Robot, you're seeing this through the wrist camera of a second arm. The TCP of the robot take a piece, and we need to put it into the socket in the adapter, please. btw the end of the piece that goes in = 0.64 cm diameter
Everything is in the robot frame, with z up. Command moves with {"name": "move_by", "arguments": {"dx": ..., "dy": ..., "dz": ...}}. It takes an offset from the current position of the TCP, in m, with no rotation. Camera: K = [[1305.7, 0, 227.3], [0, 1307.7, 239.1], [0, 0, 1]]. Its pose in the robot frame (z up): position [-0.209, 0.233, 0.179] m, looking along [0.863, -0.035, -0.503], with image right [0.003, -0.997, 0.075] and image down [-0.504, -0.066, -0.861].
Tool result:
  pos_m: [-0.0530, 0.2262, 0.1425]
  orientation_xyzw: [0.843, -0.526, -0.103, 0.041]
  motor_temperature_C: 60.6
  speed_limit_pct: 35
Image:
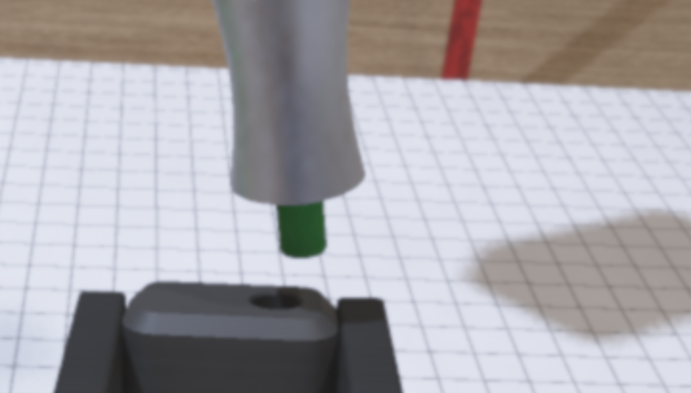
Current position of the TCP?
[-0.0530, 0.2262, 0.1425]

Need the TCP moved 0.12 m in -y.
{"name": "move_by", "arguments": {"dx": 0.0000, "dy": -0.1200, "dz": 0.0000}}
